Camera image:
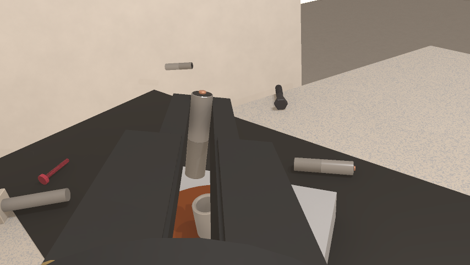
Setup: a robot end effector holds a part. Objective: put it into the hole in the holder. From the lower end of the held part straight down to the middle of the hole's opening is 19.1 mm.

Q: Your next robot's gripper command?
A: Tilt the part's top 14° left and 6° toward the camera, pivoting on its bottom. Move the part 3.4 mm right and 1.8 mm toward the camera. Then guide it straight in.
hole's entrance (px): (206, 203)
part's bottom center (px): (194, 174)
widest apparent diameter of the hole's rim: 23 px
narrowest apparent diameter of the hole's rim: 15 px
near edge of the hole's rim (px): (208, 210)
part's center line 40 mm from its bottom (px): (201, 101)
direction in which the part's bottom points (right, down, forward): [-0.10, 0.94, 0.33]
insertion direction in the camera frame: [0.13, 0.88, 0.46]
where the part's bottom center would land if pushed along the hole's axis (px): (200, 202)
